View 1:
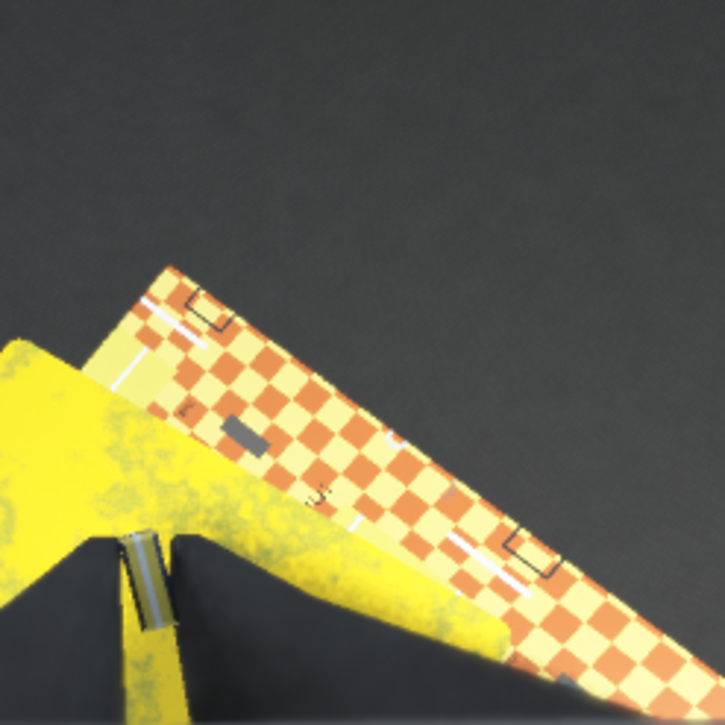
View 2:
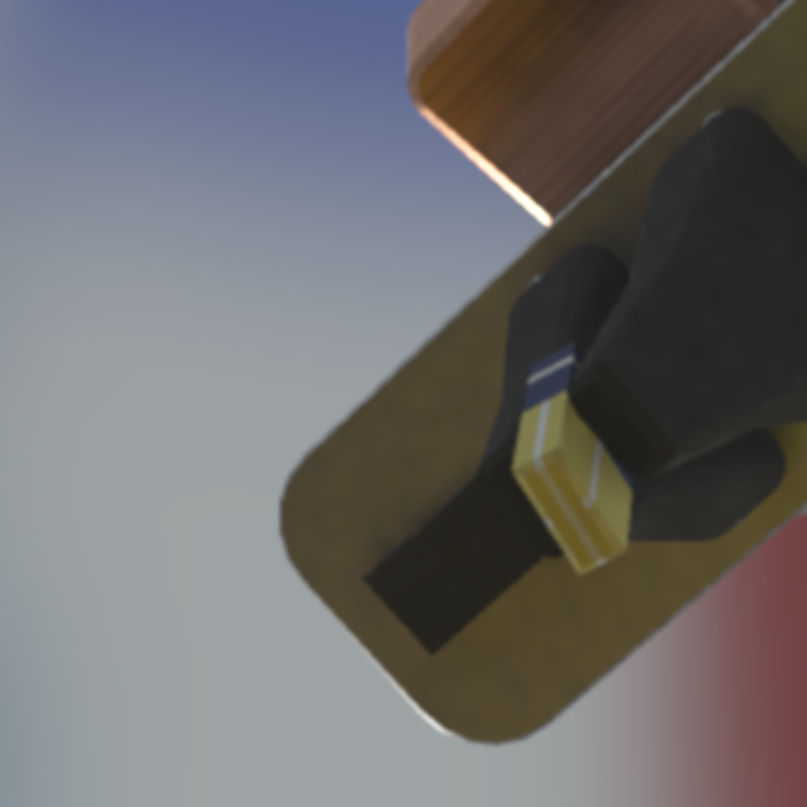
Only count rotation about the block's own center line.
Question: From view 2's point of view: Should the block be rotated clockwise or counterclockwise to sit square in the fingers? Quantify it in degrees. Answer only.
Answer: counterclockwise, 14°

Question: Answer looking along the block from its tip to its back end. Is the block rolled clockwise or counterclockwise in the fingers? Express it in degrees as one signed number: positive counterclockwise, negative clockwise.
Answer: -14

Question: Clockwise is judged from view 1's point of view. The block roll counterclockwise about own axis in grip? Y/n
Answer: yes

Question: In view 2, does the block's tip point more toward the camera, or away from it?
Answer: toward
